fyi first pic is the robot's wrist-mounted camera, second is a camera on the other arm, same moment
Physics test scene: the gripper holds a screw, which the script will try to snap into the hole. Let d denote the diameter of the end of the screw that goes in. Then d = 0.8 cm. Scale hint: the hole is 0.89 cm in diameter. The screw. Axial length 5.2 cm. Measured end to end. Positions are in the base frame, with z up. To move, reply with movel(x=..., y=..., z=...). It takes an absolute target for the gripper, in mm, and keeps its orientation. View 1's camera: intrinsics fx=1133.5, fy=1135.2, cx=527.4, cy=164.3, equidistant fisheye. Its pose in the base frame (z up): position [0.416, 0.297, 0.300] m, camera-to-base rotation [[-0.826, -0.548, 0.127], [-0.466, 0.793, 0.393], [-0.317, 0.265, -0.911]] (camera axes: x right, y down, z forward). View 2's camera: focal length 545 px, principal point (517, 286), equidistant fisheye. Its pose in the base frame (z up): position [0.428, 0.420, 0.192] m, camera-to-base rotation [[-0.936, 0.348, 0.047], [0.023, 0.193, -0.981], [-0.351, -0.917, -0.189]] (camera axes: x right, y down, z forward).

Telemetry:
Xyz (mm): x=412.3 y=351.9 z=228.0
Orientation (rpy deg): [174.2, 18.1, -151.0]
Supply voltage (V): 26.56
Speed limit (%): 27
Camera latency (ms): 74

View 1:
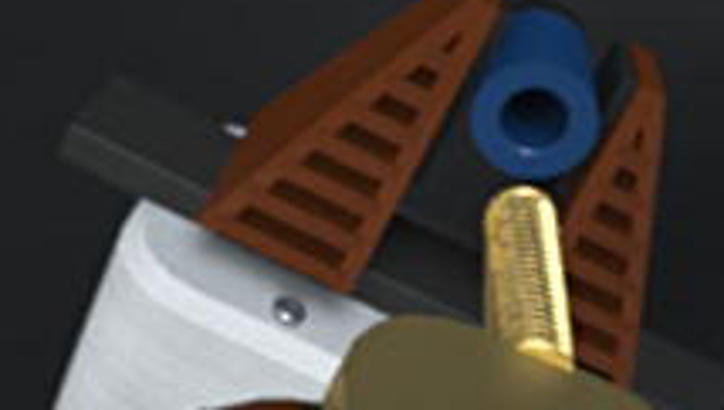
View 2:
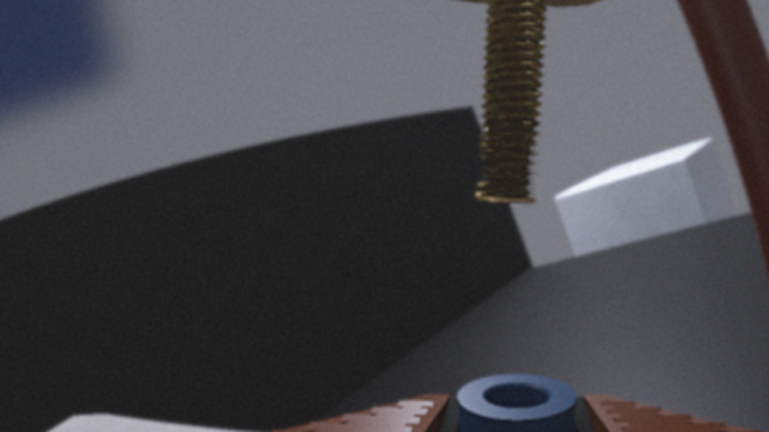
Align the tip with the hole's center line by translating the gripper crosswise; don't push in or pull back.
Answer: movel(x=411.0, y=351.5, z=227.5)
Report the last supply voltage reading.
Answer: 26.56 V
